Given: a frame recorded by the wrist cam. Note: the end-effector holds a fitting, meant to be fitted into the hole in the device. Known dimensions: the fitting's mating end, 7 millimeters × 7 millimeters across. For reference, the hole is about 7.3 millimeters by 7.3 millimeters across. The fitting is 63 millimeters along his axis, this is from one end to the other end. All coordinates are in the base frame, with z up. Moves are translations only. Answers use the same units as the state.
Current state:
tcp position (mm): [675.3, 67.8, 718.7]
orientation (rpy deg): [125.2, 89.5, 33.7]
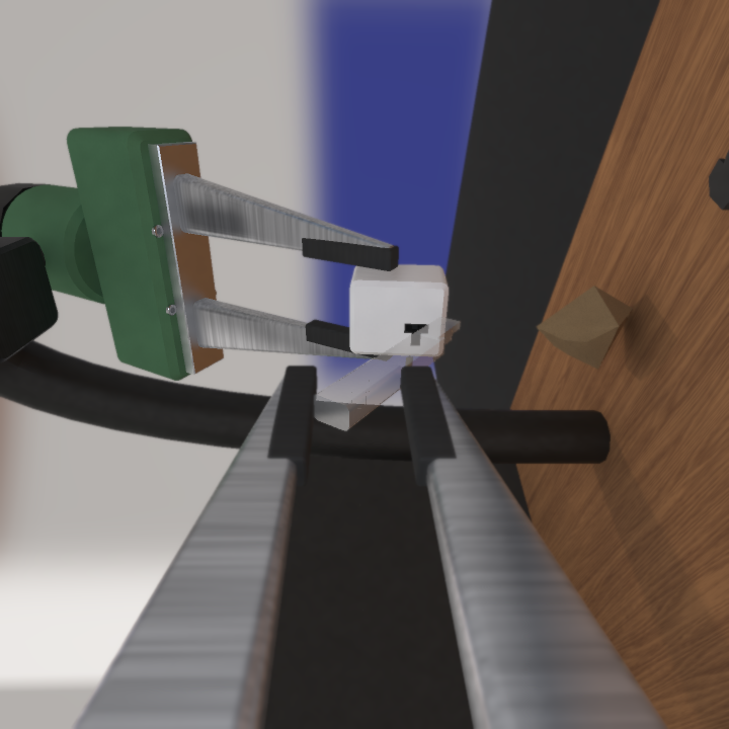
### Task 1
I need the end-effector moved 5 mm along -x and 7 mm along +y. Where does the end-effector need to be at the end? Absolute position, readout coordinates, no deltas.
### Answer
[670.3, 74.8, 718.7]
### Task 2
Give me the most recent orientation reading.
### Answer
[125.2, 89.5, 33.7]
